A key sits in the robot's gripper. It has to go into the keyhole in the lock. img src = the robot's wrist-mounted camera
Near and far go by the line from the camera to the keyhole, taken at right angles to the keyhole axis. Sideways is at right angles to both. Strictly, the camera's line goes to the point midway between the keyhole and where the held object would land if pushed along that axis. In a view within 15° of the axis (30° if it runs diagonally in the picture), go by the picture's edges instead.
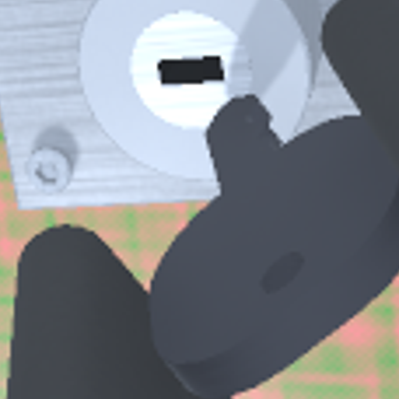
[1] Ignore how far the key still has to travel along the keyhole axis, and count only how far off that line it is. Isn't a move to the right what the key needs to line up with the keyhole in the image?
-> No
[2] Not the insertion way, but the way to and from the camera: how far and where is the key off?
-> 1.8 mm too far from the camera
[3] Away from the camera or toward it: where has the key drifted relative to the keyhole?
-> Away from it
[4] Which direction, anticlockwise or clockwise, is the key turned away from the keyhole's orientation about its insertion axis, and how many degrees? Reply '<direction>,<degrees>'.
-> anticlockwise,29
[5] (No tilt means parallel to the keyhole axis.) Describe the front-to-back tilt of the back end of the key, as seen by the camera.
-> Leaning toward the camera
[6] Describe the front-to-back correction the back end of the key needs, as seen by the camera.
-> Leaning away from the camera
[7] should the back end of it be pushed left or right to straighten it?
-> left
